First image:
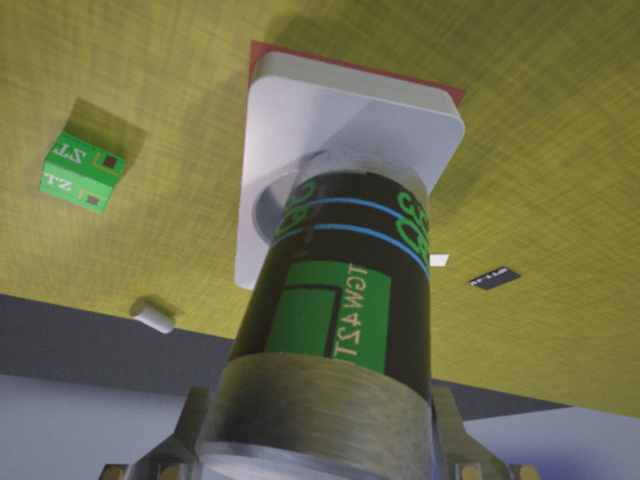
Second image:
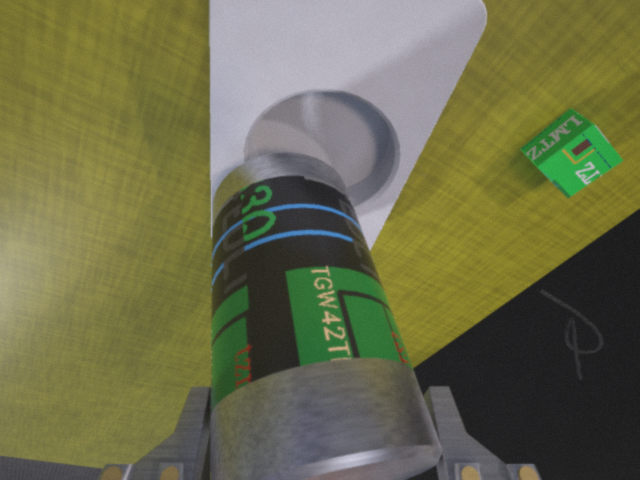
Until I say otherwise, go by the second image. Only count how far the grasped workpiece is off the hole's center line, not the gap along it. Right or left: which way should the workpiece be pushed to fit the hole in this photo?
It should be pushed to the right.

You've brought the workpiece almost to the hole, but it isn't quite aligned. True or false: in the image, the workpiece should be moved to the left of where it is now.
False

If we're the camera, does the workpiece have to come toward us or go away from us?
toward us

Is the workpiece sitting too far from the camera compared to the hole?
Yes

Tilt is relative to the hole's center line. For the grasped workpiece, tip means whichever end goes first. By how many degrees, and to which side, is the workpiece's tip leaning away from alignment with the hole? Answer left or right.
11 degrees, left
